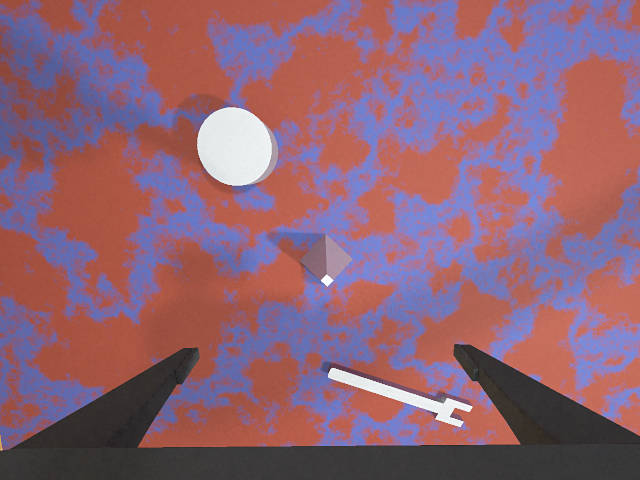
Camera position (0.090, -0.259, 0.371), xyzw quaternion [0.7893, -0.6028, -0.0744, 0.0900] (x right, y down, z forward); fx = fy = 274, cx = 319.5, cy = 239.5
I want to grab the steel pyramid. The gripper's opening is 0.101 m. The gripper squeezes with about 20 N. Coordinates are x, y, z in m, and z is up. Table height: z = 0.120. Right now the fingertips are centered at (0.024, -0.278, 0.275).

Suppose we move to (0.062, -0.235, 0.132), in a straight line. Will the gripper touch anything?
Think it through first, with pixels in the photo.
Path of the gripper's tip: (325, 350) to (287, 199)
Height above the table: 0.155 m to 0.012 m
Nothing is in the way.
Answer: No

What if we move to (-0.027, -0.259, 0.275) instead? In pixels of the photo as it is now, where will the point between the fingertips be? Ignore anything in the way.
(252, 440)

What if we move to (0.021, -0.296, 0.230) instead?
(353, 313)

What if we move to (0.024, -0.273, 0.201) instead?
(317, 279)

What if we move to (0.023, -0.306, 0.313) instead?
(427, 469)
